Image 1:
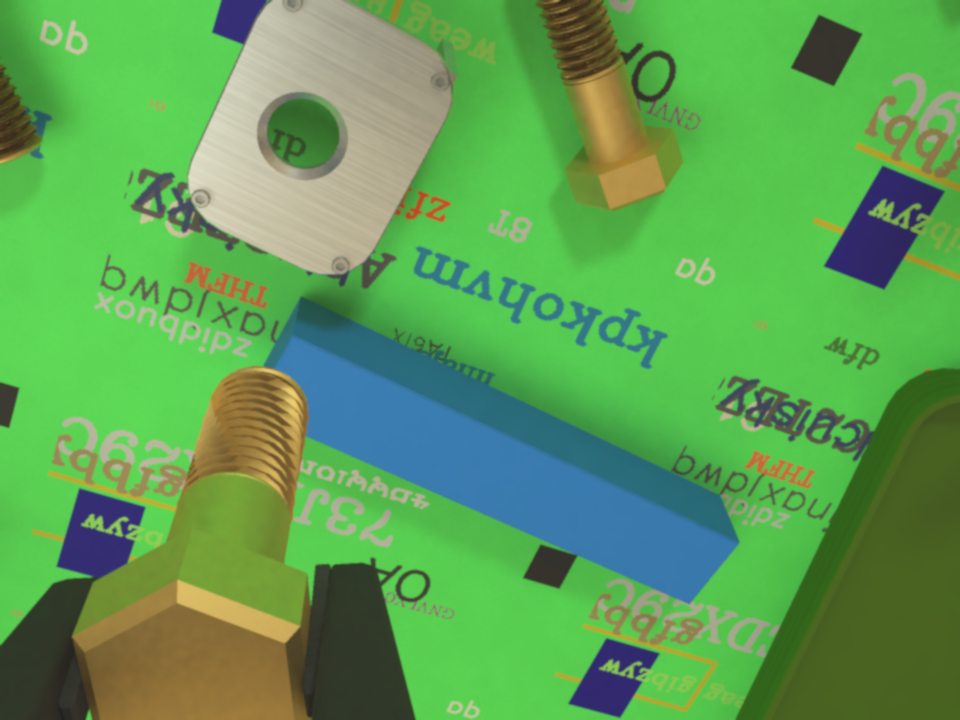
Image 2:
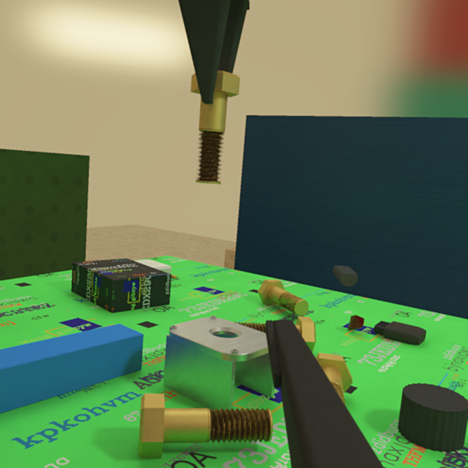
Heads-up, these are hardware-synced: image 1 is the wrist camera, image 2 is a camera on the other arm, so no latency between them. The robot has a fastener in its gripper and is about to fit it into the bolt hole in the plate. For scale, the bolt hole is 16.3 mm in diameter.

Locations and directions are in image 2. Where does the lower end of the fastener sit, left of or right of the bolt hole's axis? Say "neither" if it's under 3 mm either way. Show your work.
Tip at (208, 183), bolt hole at (225, 332)
Gap along the axis ≈ 89.3 mm
Pushed straight in, it lands at (197, 328)
Its miss has a component of 28.0 px left
Scale that way ≈ 1.63 px/mm
Offset = 28.0 / 1.63 = 17.2 mm
Answer: left
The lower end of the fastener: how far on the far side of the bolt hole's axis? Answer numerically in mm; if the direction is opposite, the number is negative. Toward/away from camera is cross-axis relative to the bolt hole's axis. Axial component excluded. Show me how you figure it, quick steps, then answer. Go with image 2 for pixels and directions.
Image 2: tip at (208, 183), bolt hole at (225, 332)
Image 1: tip at (260, 406), bolt hole at (302, 136)
Let g be the gap along the axis, d the offset away from image 2's camera, and s the offset to the right in image 2
s ≈ -17.1 mm
In image 2 it looks 85.8 mm out along the axis: 0.95 g + 0.32 d + 0.01 s = 85.8
In image 1 it looks 5.9 mm across the axis (right is positive): -0.84 d - 0.55 s = 5.9
Solving: g = 89.1 mm, d = 4.2 mm
Answer: 4.2
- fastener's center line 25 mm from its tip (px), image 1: (239, 496)
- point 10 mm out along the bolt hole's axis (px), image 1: (298, 150)
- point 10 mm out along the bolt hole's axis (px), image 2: (226, 316)
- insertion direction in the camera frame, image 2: [-0.08, 0.99, 0.13]
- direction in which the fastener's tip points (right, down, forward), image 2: [-0.08, 0.99, 0.13]
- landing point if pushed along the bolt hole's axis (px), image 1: (307, 211)
